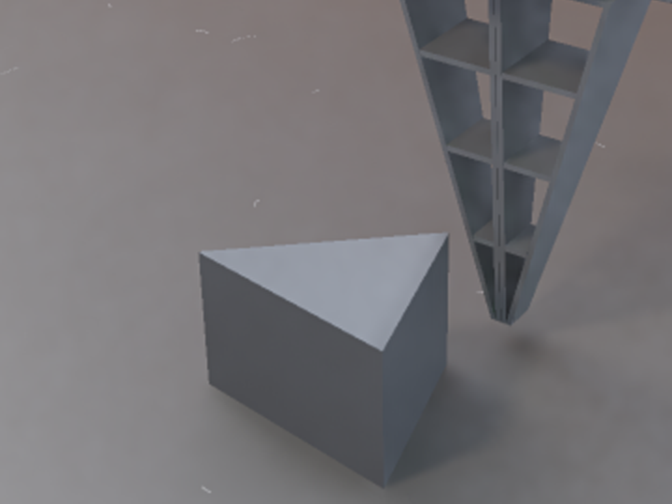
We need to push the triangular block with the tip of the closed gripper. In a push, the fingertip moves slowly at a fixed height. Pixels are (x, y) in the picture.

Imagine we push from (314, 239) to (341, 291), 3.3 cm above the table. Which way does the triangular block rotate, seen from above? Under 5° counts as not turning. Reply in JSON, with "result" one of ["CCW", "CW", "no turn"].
{"result": "no turn"}
